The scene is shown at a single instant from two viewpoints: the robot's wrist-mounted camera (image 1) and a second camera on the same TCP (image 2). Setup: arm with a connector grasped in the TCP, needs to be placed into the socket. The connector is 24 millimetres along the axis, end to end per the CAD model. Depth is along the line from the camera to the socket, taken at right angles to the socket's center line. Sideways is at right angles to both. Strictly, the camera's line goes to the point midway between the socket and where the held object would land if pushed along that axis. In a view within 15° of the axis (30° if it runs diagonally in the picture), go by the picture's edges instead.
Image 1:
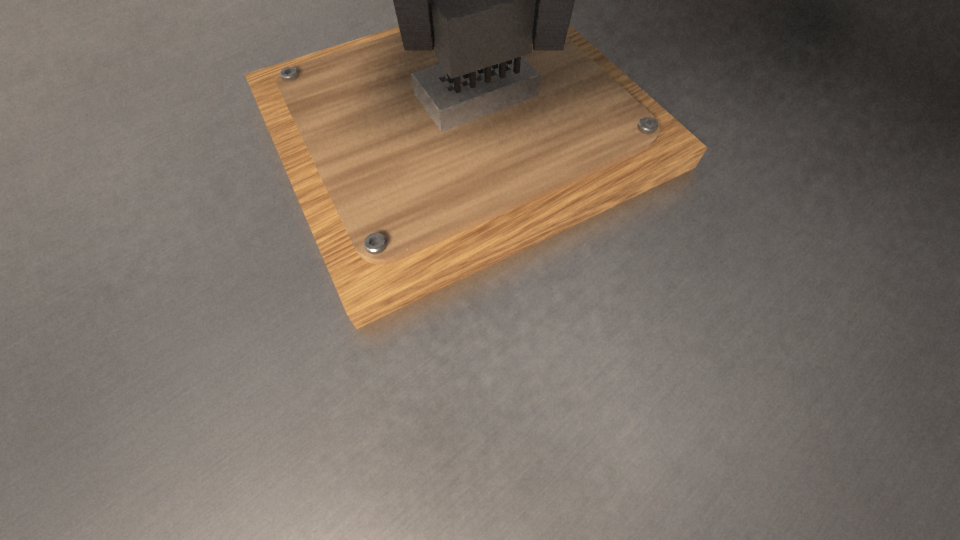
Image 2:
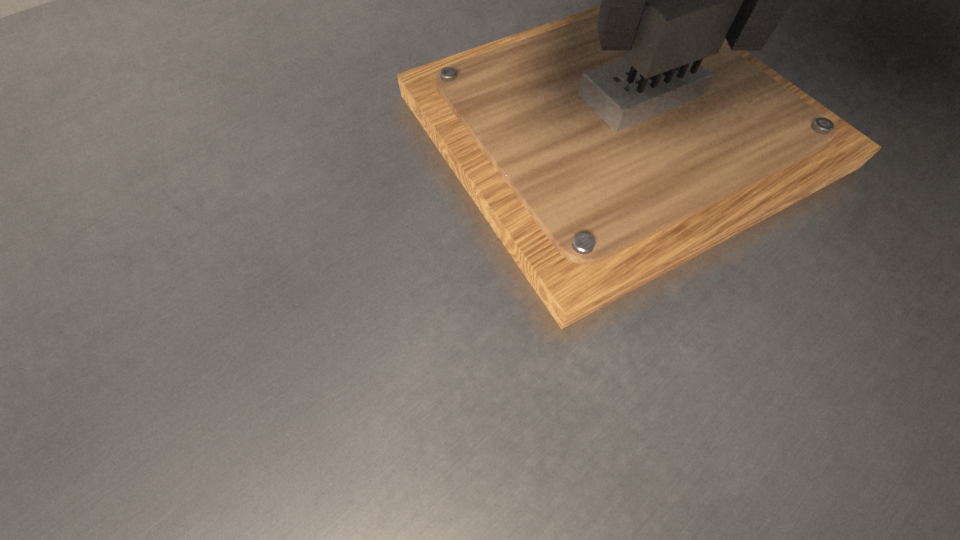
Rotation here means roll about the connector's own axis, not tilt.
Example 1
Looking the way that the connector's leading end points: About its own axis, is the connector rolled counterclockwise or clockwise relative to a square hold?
counterclockwise
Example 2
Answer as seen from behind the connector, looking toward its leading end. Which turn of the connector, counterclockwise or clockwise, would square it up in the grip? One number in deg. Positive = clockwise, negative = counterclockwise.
27
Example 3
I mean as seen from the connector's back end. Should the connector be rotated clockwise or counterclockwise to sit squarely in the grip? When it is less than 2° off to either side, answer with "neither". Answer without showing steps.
clockwise
